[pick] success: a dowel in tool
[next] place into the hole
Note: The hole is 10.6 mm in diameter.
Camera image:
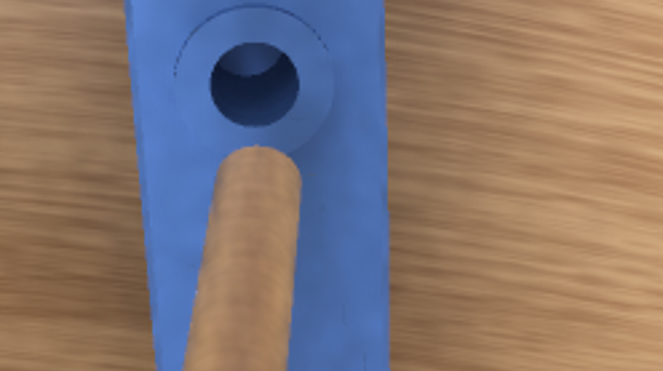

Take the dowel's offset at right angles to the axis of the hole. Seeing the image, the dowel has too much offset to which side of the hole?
The left
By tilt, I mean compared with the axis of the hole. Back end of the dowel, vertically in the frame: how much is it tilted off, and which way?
14.8°, down
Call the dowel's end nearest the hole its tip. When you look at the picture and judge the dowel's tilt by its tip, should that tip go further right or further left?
The tip should go further left.
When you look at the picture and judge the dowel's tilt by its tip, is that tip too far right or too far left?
The tip is too far right.
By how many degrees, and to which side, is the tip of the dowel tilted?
5.9° to the right
